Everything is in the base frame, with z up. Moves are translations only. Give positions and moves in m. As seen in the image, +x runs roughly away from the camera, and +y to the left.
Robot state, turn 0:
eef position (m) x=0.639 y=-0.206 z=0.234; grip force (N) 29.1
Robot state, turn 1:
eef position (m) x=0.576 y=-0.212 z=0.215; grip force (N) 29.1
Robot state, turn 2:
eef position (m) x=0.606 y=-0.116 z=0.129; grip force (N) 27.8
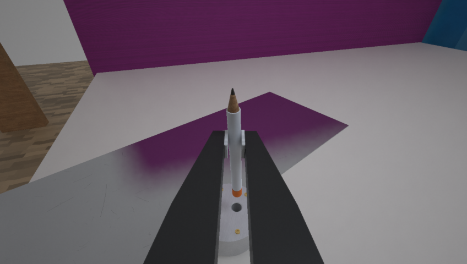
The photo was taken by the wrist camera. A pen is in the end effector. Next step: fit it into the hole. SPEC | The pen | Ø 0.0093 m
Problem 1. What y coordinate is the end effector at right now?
-0.116
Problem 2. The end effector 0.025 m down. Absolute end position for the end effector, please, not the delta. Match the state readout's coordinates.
x=0.606 y=-0.116 z=0.104
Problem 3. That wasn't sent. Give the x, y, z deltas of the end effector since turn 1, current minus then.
x=0.030 y=0.096 z=-0.086
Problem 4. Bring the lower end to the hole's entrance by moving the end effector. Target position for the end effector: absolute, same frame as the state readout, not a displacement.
x=0.610 y=-0.116 z=0.103
